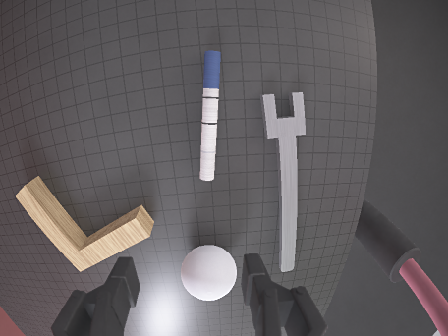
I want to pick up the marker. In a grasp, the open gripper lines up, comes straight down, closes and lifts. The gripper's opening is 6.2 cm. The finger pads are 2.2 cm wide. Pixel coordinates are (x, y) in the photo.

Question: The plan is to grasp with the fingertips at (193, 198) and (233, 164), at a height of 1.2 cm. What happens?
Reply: It slips out as the fingers close.
